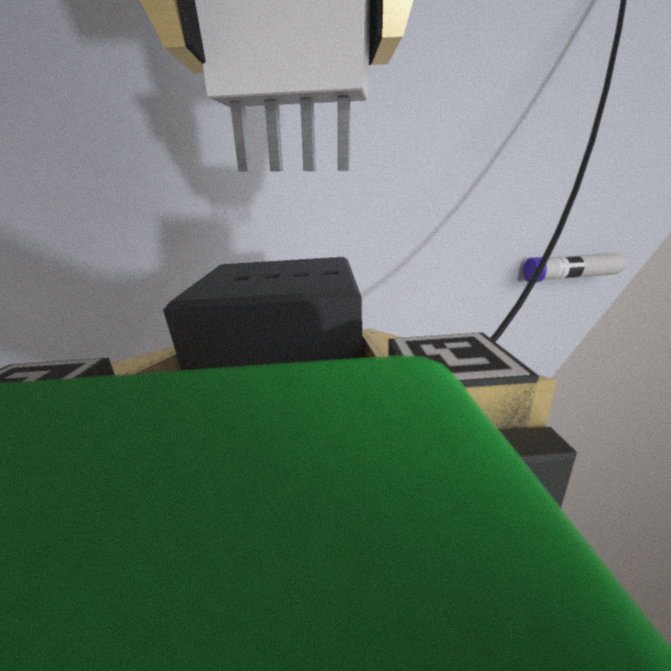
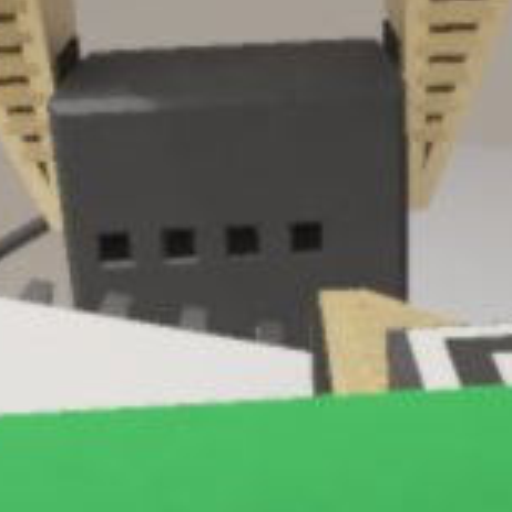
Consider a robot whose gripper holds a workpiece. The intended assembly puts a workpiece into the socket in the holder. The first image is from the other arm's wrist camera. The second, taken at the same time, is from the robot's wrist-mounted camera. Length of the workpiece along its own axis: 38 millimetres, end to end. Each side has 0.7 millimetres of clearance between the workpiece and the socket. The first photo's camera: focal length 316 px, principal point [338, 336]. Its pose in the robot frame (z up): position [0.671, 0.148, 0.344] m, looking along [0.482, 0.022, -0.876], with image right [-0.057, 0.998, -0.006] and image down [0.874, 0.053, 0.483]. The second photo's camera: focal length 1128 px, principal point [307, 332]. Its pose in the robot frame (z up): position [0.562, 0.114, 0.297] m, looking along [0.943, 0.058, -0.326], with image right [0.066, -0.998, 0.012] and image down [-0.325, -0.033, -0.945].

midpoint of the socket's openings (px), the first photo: [285, 275]
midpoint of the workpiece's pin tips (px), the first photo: [293, 171]
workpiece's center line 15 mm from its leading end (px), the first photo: [288, 92]
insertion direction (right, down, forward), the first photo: [0.05, 0.90, 0.42]
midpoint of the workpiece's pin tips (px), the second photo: [156, 311]
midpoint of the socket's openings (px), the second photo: [211, 244]
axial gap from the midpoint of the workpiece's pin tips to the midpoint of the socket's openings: 24.6 mm
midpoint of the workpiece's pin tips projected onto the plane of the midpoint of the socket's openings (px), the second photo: [172, 238]
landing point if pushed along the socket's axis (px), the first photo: [303, 275]
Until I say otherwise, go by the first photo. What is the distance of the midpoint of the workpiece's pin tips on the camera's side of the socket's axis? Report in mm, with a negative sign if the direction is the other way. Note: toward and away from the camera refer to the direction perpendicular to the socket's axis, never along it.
+1.5
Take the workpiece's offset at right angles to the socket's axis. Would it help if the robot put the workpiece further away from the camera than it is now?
Yes
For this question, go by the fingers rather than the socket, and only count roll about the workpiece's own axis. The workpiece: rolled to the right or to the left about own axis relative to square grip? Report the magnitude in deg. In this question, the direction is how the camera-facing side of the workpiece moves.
13° left
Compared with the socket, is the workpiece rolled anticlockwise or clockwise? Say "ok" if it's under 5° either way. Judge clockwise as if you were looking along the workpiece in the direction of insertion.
clockwise
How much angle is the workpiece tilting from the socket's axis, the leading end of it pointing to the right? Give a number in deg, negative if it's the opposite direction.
-3
